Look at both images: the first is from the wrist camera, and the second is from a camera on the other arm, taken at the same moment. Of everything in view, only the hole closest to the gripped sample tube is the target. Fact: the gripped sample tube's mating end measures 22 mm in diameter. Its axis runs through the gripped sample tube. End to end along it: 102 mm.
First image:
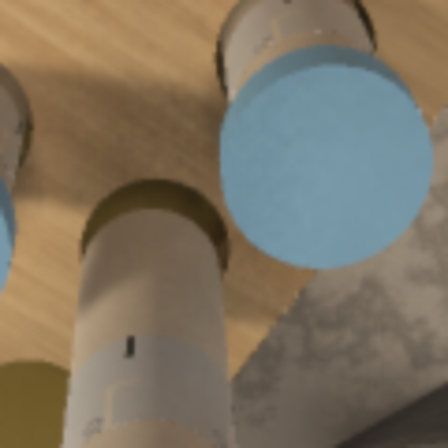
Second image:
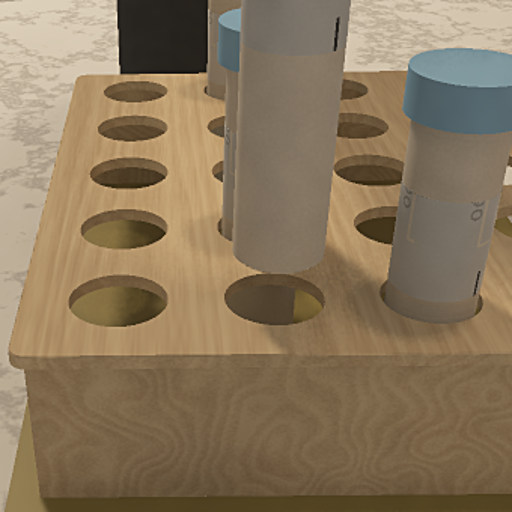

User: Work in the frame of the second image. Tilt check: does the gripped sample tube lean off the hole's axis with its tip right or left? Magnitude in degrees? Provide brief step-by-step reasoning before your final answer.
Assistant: Tip at (277, 253)
50 mm back along its center line: (292, 42)
If it were straight, that would be at (291, 42)
The difference has a component of 1.1 px right
At about 4.82 px/mm, that's 1.1 / 4.82 = 0.2 mm
Its tail end leans asin(0.2 / 50) = 0° that way
Answer: 0°
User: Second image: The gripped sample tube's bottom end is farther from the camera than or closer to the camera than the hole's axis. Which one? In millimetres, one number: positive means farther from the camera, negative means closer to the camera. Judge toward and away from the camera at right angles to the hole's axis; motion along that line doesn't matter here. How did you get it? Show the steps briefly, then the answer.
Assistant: The second image: tip at (277, 253), hole at (274, 298)
The first image: tip at (150, 273), hole at (154, 251)
Let g be the gap along the axis, d the offset away from the second image's camera, and s the offset to the right in the second image
s ≈ 0.1 mm
In the second image it looks 10.6 mm out along the axis: 0.86 g + 0.52 d = 10.6
In the first image it looks 3.5 mm out along the axis: 0.35 g - 0.62 d - 0.7 s = 3.5
Solving: g = 11.8 mm, d = 0.9 mm
Answer: 0.9
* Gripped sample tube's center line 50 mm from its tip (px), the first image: (149, 409)
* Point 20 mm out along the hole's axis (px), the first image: (154, 296)
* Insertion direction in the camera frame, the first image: [0.07, -0.50, 0.86]
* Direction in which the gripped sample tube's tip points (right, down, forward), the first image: [0.07, -0.50, 0.86]
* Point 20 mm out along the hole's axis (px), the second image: (279, 225)
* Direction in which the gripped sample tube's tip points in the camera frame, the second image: [0.01, 0.82, 0.58]
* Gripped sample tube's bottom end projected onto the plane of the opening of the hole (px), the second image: (275, 296)
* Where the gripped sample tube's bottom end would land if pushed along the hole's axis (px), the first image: (150, 246)
